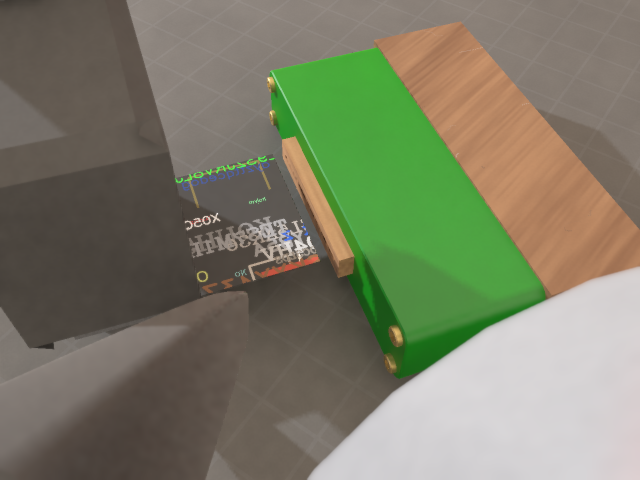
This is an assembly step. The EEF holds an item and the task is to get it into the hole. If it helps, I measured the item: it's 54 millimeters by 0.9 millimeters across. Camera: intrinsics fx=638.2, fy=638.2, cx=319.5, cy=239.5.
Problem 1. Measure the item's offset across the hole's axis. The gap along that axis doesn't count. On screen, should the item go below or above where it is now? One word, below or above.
below
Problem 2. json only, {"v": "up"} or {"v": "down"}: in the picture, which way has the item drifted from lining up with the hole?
{"v": "up"}
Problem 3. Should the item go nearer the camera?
No
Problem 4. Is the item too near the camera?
Yes
